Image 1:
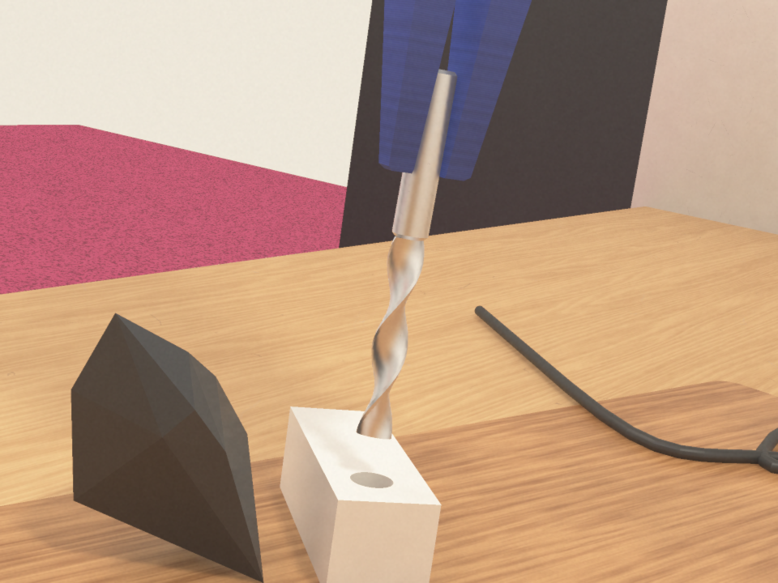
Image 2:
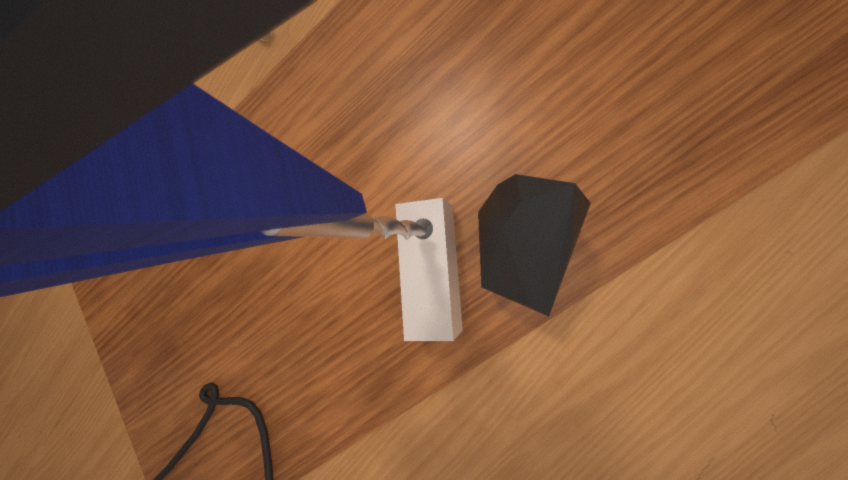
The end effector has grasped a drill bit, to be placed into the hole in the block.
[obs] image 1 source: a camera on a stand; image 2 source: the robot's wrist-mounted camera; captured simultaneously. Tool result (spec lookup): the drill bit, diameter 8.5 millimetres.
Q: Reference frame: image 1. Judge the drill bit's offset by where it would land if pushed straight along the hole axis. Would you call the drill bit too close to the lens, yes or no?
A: No
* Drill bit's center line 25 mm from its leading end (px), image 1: (392, 333)
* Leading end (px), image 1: (373, 435)
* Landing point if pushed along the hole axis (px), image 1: (367, 476)
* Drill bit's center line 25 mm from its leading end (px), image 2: (394, 228)
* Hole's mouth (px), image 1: (371, 480)
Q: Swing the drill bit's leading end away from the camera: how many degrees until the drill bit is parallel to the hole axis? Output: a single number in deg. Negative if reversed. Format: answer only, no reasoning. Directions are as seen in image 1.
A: +3
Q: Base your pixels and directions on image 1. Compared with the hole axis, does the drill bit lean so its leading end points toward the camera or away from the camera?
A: Toward
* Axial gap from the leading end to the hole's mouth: 10 mm
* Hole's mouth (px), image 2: (422, 228)
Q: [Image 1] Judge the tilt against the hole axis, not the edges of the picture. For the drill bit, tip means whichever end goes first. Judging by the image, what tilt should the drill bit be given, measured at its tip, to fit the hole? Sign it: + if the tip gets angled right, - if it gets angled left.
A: 2°
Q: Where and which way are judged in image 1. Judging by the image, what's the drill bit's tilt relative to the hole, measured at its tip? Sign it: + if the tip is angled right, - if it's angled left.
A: -2°
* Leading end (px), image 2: (417, 231)
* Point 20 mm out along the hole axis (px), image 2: (408, 224)
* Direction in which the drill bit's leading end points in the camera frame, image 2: [0.34, 0.01, 0.94]
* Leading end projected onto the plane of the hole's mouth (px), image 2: (424, 233)
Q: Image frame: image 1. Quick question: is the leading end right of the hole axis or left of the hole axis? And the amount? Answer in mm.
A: 1 mm left
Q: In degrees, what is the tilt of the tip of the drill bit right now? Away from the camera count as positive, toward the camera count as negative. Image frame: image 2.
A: -2°
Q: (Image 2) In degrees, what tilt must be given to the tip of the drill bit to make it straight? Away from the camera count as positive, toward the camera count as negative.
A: +2°
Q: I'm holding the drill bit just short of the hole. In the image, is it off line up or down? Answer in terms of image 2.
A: down
